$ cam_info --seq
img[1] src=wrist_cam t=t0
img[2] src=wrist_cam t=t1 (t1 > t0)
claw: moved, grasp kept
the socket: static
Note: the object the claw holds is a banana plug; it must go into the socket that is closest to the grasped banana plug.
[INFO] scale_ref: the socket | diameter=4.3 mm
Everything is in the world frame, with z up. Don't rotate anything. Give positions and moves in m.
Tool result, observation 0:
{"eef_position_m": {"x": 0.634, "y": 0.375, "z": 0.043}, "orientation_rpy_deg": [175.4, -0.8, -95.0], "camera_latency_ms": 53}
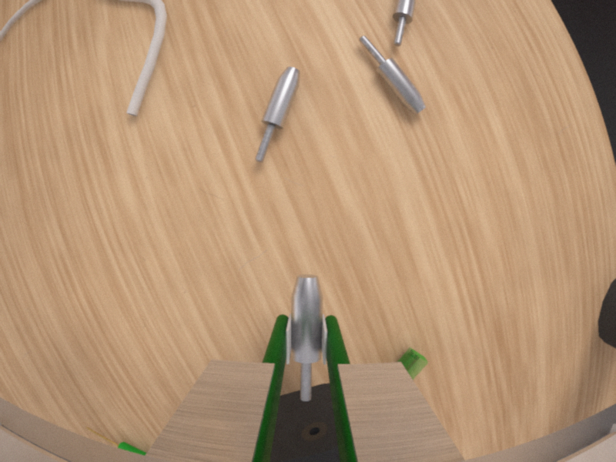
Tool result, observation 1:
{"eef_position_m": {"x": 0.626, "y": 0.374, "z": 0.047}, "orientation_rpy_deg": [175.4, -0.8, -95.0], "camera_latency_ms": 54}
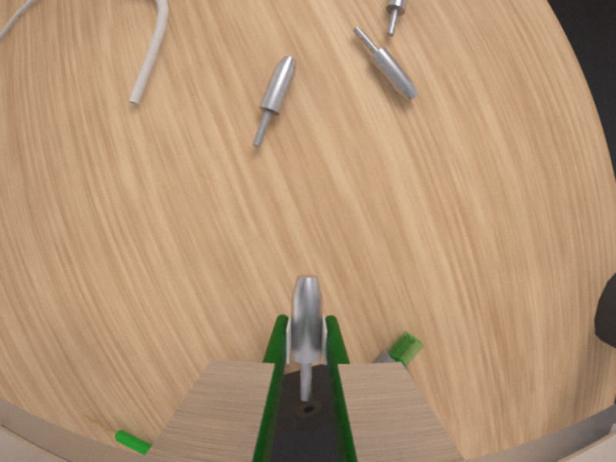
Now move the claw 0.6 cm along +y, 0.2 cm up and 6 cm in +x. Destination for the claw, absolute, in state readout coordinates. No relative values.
{"x": 0.686, "y": 0.380, "z": 0.049}
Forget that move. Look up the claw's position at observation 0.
{"x": 0.634, "y": 0.375, "z": 0.043}
